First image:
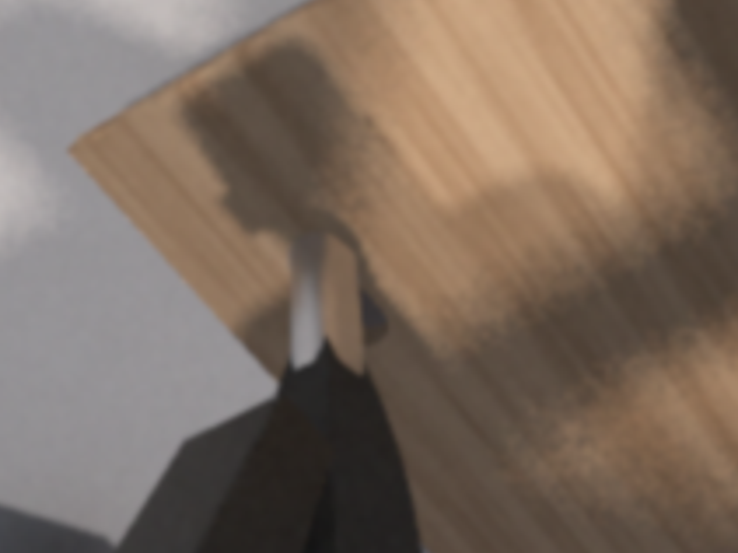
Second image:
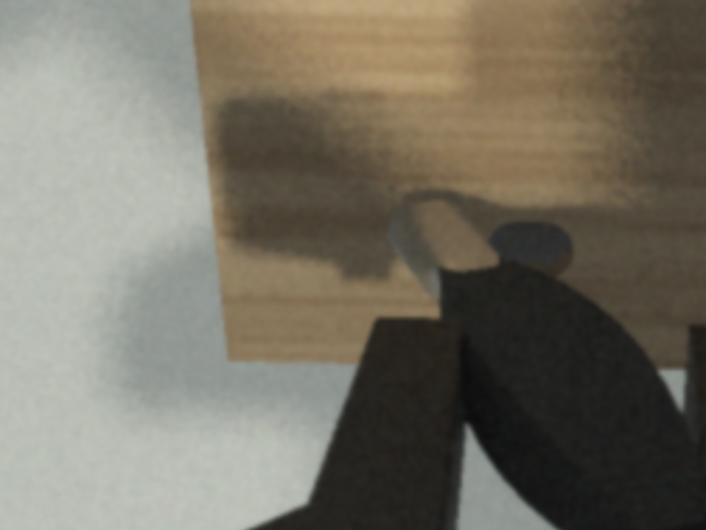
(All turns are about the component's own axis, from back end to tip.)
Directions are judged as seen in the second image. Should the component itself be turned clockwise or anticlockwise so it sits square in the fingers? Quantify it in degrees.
0°

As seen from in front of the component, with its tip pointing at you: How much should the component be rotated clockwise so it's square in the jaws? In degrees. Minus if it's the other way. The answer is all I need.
0
